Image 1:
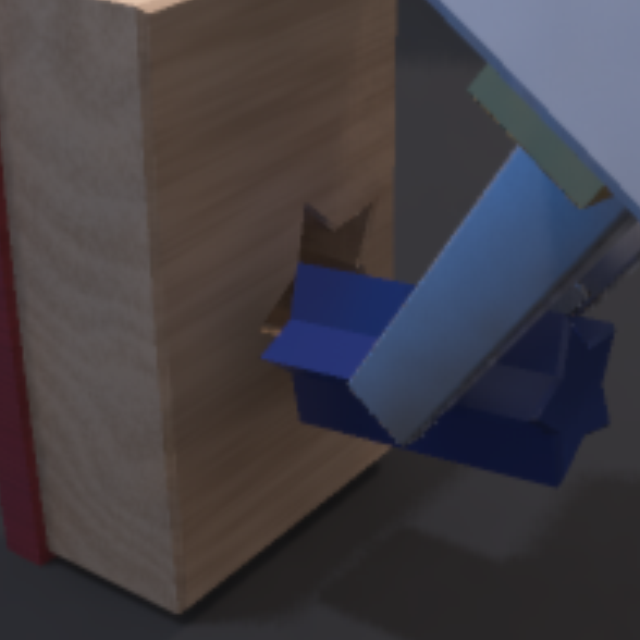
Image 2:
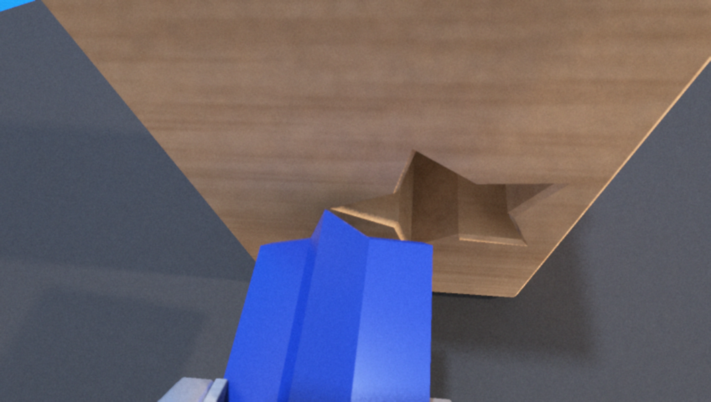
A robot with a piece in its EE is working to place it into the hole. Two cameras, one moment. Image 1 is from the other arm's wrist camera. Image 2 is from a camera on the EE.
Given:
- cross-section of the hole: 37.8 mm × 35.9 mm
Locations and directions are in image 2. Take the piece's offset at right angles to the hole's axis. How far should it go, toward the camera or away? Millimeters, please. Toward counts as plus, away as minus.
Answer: +1 mm

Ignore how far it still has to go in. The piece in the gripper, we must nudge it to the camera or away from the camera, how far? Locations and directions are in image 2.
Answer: To the camera, 1 mm.

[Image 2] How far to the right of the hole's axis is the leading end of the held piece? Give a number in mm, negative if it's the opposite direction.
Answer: -17

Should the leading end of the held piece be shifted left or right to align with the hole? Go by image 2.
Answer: Right

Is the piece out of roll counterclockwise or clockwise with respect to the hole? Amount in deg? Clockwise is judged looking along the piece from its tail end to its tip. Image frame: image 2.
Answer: 10 degrees clockwise

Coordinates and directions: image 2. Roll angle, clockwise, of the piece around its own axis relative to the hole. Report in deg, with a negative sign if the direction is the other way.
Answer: +10

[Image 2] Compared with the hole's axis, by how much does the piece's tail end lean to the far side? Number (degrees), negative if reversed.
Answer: -7
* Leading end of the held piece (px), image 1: [311, 336]
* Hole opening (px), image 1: [327, 287]
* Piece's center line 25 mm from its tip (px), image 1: [424, 361]
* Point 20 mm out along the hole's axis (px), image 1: [413, 315]
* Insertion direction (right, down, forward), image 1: [-0.84, -0.27, 0.46]
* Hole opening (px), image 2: [446, 214]
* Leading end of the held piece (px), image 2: [349, 254]
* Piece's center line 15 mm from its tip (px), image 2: [337, 338]
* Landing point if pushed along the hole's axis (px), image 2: [354, 210]
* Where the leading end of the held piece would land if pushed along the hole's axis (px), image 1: [273, 323]

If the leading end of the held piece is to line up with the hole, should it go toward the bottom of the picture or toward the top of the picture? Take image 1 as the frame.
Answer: Up

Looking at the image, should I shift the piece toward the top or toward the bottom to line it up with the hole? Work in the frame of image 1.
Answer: Shift it toward the top of the image.

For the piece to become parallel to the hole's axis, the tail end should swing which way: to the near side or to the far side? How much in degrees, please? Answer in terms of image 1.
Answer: 4 degrees to the far side
